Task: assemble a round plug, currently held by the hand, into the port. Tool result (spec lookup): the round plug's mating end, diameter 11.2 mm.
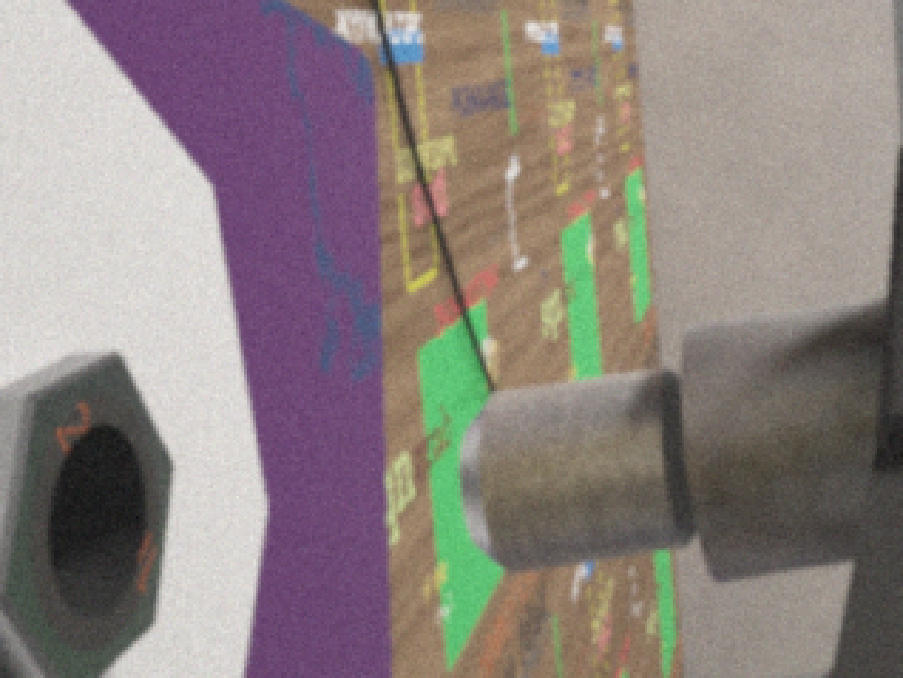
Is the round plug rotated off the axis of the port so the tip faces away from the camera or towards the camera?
Away
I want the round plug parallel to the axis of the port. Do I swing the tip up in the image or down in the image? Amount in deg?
Up, 3.5°
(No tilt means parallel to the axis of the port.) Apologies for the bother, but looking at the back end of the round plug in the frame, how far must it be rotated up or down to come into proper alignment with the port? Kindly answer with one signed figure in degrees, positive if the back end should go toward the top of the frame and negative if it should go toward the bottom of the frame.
-3.5°
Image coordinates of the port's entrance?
(100, 520)
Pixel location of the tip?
(479, 485)
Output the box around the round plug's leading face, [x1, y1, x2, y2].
[459, 423, 498, 550]
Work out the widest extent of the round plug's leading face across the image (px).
128 px
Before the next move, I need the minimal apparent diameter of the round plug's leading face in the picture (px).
38 px
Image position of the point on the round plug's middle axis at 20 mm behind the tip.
(799, 437)
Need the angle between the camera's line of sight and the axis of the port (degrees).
64.4°
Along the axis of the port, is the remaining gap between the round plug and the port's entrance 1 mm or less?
No
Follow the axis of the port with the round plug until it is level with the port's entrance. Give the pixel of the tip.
(100, 519)
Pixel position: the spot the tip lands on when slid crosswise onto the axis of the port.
(479, 486)
